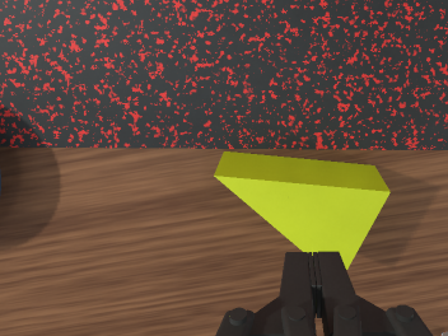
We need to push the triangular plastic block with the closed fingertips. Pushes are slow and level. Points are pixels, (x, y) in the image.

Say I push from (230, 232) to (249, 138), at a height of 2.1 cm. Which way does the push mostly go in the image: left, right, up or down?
up

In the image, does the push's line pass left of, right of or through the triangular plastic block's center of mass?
Left of it

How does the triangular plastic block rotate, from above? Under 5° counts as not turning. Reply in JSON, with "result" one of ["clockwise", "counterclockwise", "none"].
{"result": "clockwise"}
